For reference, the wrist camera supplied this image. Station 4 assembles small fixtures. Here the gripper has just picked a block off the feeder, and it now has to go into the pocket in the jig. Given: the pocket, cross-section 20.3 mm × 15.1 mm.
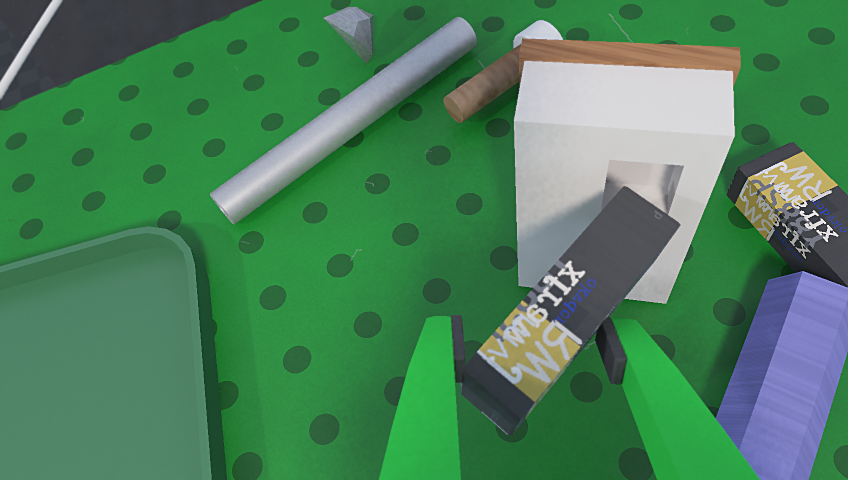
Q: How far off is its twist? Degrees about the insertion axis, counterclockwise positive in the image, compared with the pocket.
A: -8
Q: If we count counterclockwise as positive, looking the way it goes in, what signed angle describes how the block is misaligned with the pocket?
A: -8°
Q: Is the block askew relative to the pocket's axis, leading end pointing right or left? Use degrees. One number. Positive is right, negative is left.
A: 31
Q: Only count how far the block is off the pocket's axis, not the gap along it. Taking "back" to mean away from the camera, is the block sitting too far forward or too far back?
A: too far back
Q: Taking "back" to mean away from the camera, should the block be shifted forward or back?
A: forward
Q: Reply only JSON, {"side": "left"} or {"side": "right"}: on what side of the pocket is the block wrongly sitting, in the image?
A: {"side": "right"}
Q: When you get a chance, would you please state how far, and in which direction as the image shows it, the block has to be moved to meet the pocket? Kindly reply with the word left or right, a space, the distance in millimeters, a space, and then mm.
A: left 0.9 mm
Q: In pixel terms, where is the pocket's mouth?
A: [639, 190]
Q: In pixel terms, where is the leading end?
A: [641, 223]
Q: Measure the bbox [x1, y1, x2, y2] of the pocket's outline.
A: [600, 159, 684, 217]
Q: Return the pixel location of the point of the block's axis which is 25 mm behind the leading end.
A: [573, 302]
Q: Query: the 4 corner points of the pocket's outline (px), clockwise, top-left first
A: [609, 159], [684, 165], [667, 217], [600, 211]
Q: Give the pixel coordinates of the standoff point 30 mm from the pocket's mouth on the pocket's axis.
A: [632, 312]
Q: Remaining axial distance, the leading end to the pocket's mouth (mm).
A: 6.1 mm
